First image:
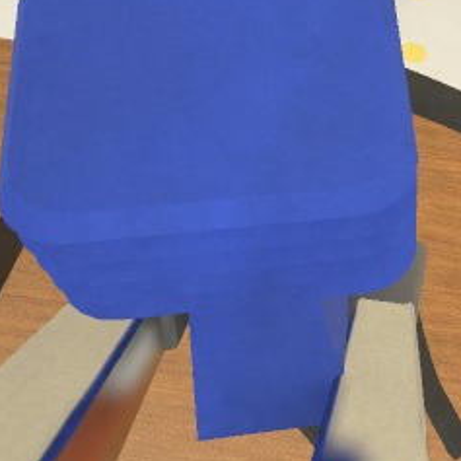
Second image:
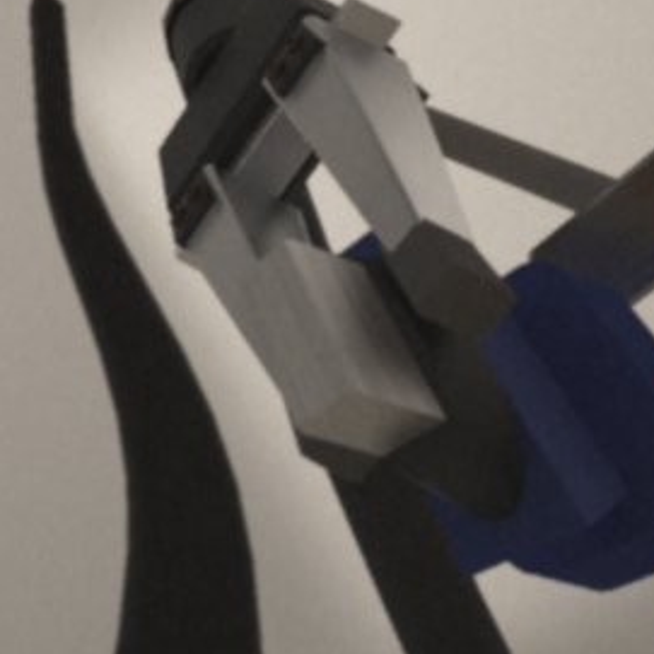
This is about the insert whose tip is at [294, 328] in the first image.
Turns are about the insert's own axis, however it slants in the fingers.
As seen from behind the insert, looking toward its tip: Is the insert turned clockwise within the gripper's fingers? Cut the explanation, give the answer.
no

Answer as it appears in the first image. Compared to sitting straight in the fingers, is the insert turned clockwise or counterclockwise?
counterclockwise

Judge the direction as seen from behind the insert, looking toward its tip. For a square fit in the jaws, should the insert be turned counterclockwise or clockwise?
clockwise

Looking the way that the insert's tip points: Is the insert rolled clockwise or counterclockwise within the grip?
counterclockwise
